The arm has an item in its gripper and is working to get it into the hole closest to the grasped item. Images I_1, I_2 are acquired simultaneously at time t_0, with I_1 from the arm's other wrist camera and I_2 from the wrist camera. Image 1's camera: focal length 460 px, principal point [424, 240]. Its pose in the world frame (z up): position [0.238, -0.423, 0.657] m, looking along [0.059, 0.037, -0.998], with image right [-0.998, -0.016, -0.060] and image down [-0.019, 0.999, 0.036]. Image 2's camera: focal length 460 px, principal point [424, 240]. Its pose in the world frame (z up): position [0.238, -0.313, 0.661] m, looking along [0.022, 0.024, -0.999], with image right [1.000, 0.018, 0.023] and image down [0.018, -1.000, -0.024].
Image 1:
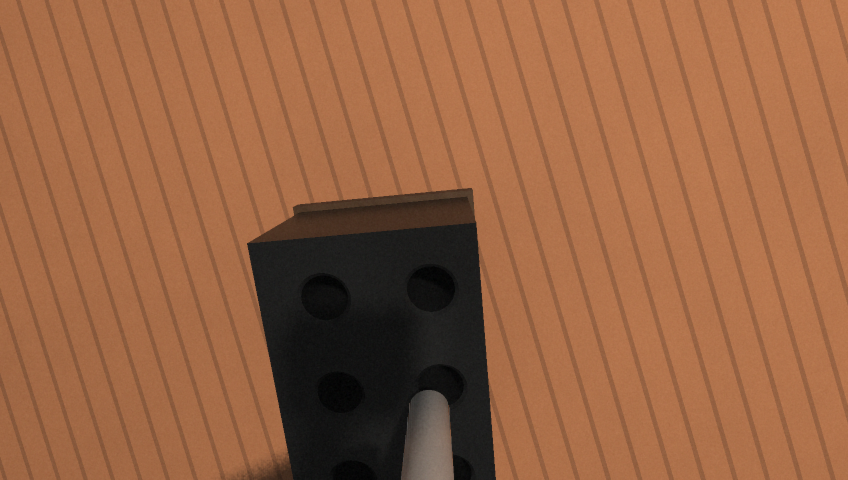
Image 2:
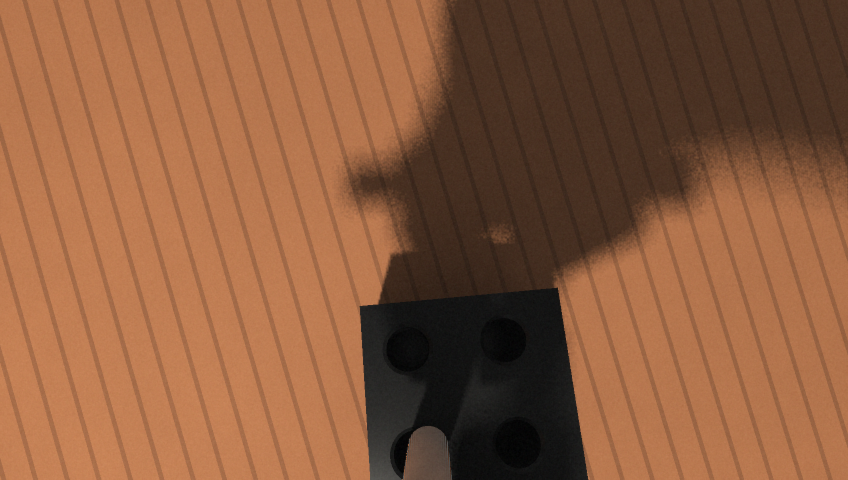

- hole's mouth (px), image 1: [440, 388]
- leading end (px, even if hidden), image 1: [429, 407]
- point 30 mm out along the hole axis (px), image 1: [440, 457]
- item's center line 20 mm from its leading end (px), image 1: [428, 446]
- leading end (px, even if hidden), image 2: [428, 445]
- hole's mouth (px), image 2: [416, 454]
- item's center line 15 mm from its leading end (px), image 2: [427, 464]
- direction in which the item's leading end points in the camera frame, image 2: [0.02, 0.12, 0.99]
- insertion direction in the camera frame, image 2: [0.00, 0.23, 0.97]
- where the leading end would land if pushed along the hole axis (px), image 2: [427, 442]
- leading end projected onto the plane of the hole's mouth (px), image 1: [429, 398]
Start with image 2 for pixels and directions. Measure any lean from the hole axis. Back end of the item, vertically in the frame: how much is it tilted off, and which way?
6°, down
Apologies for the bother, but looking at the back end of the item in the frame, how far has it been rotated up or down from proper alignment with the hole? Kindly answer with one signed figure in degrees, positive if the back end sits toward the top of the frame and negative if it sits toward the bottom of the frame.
-6°
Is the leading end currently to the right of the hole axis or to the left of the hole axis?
right
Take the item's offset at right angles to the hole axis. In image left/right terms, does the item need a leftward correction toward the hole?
Yes
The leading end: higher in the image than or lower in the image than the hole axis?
higher
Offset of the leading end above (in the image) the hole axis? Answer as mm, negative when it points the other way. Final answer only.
3
